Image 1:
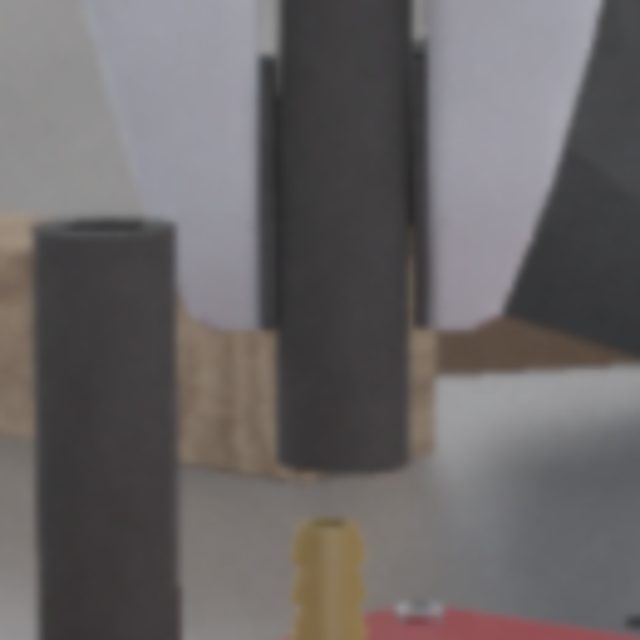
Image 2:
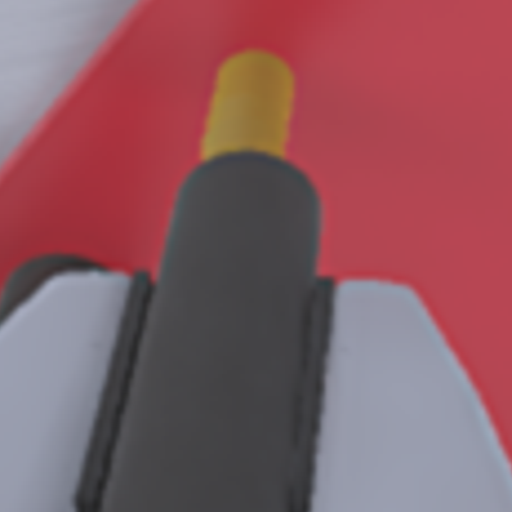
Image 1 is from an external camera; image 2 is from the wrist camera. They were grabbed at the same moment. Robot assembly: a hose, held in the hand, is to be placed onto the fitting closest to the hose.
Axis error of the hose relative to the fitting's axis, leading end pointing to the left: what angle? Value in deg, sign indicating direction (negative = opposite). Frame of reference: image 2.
0
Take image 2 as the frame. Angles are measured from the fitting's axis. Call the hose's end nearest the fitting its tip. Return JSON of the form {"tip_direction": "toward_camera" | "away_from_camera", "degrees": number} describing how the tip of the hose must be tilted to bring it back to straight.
{"tip_direction": "toward_camera", "degrees": 2}
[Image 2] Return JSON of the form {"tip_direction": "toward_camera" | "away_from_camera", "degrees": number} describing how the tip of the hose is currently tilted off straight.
{"tip_direction": "away_from_camera", "degrees": 2}
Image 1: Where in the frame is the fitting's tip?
[327, 522]
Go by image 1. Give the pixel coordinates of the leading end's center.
[343, 465]
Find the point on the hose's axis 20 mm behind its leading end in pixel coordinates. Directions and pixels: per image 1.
[344, 219]
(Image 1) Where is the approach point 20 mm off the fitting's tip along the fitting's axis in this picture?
[325, 279]
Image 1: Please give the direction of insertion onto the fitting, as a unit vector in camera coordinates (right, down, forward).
[0.01, 1.00, 0.09]
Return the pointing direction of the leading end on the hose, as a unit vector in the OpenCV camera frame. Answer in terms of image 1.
[0.00, 1.00, 0.05]
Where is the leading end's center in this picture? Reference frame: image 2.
[249, 211]
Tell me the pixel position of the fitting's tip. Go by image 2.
[238, 173]
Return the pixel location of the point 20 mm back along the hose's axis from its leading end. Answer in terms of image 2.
[219, 381]
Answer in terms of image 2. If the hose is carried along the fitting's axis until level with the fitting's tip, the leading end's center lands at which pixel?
[255, 175]
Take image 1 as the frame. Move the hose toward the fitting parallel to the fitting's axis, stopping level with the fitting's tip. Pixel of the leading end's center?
[343, 522]
